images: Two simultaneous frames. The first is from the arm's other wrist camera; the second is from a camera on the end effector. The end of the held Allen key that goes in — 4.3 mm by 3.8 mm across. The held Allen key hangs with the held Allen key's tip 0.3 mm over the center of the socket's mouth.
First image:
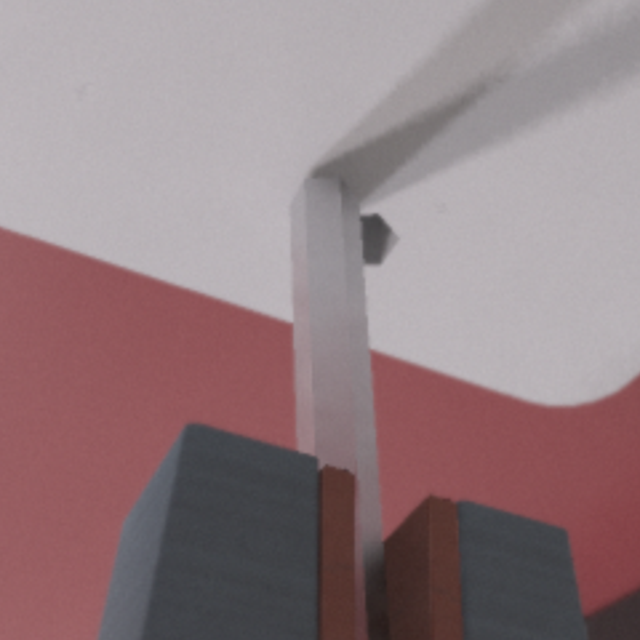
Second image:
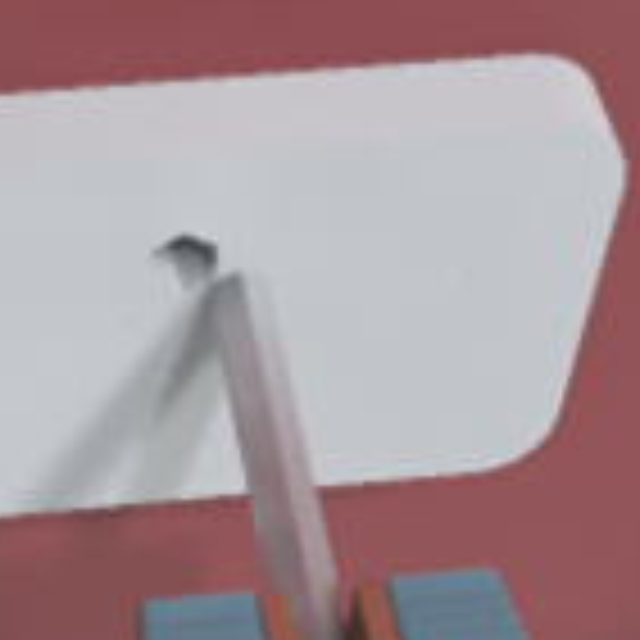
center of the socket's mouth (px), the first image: (360, 240)
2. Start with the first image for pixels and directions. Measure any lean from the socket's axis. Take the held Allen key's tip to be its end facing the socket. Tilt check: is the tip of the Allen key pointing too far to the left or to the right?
left
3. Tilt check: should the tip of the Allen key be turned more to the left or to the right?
right
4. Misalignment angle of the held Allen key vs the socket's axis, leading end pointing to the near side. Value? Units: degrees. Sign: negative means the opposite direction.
-5
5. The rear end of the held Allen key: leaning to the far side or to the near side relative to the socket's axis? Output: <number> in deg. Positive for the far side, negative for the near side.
-5
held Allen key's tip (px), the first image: (324, 200)
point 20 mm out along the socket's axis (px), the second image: (233, 497)
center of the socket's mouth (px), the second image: (183, 263)
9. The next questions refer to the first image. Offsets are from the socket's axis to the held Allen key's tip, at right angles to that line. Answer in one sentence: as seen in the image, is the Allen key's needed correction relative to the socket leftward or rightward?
Its needed correction is rightward.
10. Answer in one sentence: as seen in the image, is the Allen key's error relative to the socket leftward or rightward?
Its error is leftward.
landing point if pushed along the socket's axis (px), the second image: (237, 285)
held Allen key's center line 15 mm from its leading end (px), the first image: (333, 376)
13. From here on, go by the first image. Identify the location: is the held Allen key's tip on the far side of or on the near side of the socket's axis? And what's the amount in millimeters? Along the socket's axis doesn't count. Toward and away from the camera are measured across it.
3.7 mm to the near side
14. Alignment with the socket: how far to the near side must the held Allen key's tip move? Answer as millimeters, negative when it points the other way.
-3.7
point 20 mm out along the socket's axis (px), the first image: (364, 497)
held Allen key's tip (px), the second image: (238, 289)
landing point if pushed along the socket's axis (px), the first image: (324, 196)
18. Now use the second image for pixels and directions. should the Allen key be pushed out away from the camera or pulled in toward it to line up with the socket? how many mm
pulled in toward the camera, 3.0 mm
